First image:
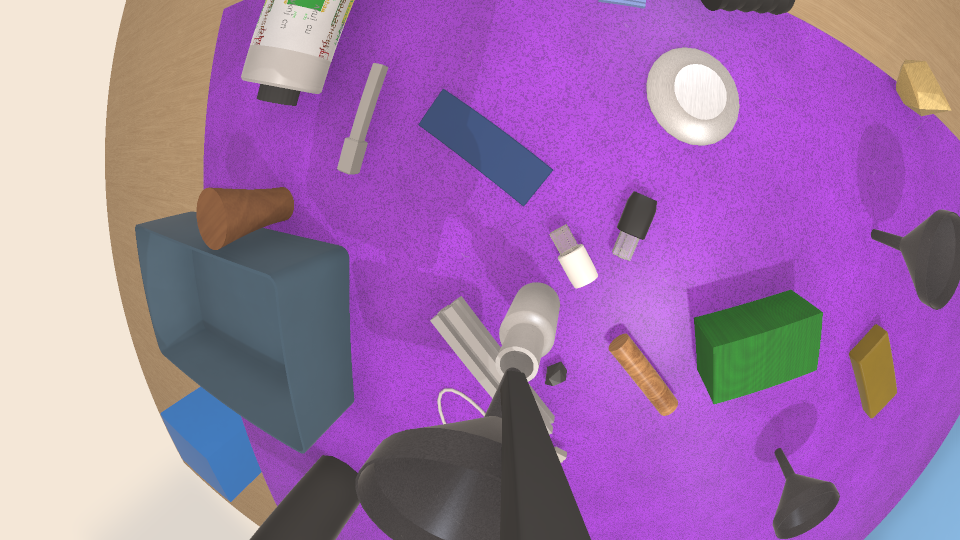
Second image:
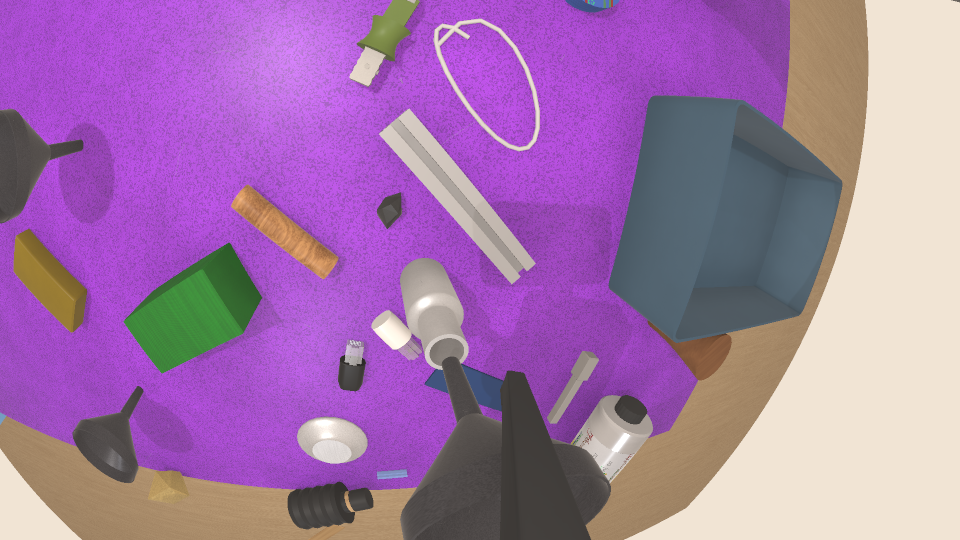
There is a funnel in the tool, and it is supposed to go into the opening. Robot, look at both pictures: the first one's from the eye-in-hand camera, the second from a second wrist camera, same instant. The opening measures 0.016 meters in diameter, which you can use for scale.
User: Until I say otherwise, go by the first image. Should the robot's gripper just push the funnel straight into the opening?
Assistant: Yes. It's lined up and straight, so guide it straight in.
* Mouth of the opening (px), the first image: (516, 365)
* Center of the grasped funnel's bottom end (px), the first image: (513, 375)
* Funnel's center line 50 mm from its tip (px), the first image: (484, 454)
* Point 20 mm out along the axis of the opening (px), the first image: (507, 390)
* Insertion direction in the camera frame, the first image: [0.27, -0.28, 0.92]
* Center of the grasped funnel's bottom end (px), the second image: (450, 363)
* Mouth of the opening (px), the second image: (446, 352)
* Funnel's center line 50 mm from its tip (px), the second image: (483, 454)
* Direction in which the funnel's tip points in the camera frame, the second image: [-0.27, -0.40, 0.88]
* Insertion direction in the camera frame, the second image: [-0.27, -0.40, 0.88]
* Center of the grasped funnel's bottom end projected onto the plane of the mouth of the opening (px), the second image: (446, 352)
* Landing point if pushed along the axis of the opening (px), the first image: (516, 365)
